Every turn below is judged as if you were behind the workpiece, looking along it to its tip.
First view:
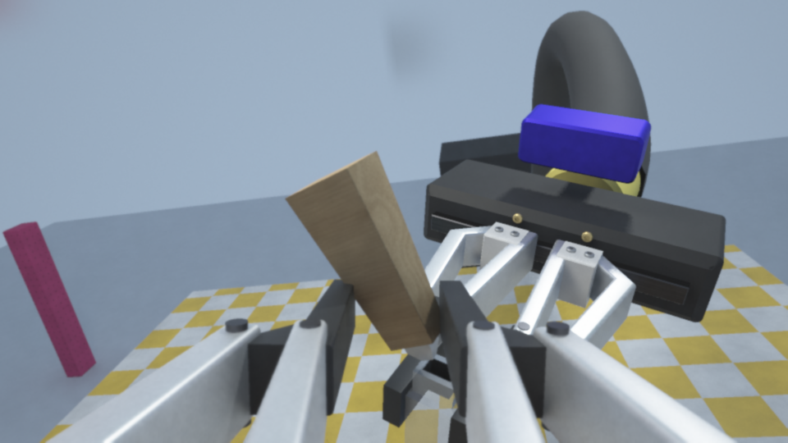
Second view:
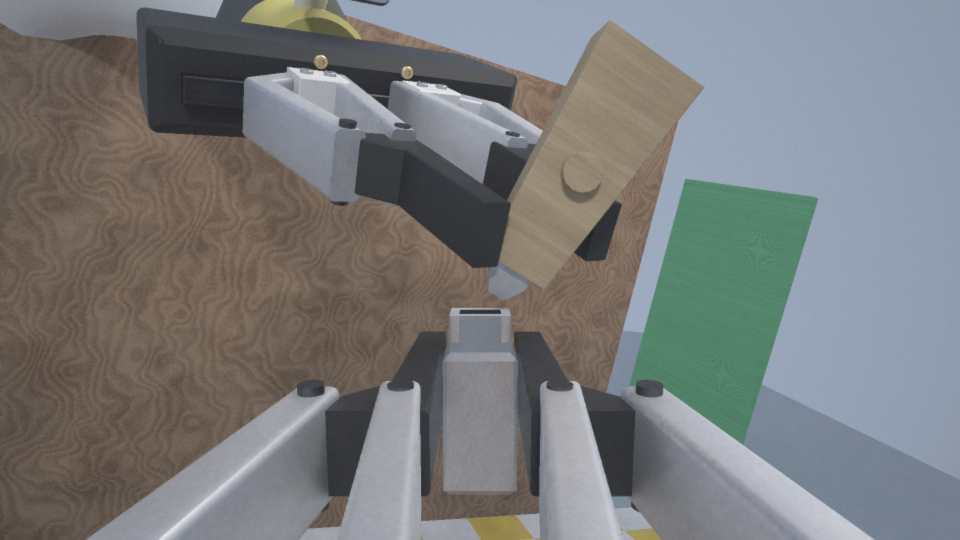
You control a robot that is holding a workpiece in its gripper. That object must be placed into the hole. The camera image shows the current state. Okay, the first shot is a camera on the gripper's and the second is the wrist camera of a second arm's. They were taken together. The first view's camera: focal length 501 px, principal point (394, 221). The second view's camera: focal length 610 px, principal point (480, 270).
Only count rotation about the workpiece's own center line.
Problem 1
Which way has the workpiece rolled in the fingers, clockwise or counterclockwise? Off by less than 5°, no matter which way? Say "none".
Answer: clockwise
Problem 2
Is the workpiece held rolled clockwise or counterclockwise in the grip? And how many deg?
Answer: clockwise, 31°
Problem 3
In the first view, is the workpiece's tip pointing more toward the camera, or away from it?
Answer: away
